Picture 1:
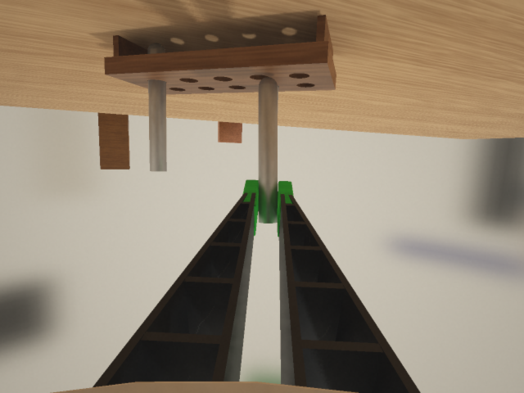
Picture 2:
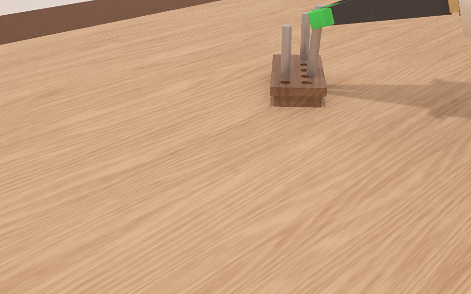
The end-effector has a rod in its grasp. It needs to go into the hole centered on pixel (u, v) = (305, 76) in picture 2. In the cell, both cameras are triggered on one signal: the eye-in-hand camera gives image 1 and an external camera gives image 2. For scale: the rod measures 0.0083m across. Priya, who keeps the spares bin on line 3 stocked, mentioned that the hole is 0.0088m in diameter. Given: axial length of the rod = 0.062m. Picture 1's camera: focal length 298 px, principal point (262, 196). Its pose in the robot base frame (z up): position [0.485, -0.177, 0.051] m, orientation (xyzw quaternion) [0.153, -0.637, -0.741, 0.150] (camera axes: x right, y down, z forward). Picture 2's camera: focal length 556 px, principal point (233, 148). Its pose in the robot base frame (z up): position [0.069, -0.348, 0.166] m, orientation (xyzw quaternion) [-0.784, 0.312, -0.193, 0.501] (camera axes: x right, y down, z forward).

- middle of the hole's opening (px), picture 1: (259, 77)
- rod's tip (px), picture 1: (268, 77)
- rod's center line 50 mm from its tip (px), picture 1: (268, 195)
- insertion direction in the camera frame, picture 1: [0.04, -0.99, -0.14]
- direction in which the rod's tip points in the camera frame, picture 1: [0.00, -1.00, -0.05]
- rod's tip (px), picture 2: (310, 76)
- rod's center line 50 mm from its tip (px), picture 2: (318, 19)
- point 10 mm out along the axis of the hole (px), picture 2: (306, 65)
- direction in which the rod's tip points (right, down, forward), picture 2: [-0.06, 0.87, 0.48]
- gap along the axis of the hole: 1.2 mm
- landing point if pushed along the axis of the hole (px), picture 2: (310, 78)
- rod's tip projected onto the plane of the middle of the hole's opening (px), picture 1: (268, 74)

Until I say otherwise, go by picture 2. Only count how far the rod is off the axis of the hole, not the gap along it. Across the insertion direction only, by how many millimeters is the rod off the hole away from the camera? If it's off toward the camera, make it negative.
-4.8 mm

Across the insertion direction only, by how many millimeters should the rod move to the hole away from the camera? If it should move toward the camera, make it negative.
+4.8 mm

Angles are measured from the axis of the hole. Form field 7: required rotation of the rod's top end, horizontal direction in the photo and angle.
Left, 4.4°

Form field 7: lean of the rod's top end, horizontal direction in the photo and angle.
Right, 4.4°

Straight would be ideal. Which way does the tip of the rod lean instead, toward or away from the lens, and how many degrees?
Away from the lens, 3.3°

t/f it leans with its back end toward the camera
true
